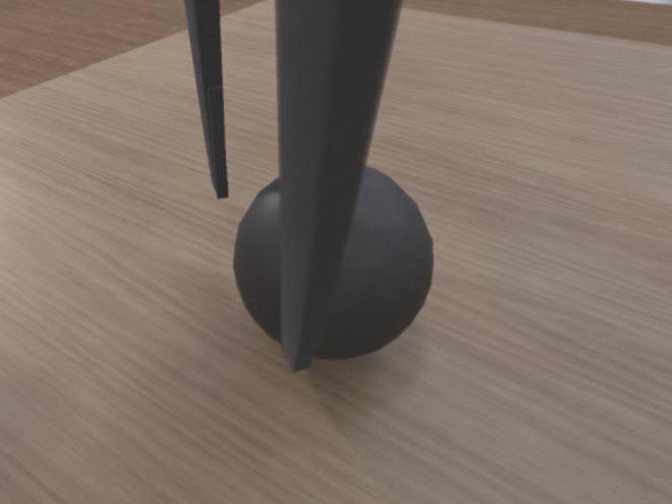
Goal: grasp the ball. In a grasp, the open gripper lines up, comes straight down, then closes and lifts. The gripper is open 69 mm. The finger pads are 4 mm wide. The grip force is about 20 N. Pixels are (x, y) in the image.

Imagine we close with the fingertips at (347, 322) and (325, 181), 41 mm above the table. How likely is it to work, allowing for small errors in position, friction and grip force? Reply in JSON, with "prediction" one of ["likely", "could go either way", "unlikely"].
{"prediction": "could go either way"}
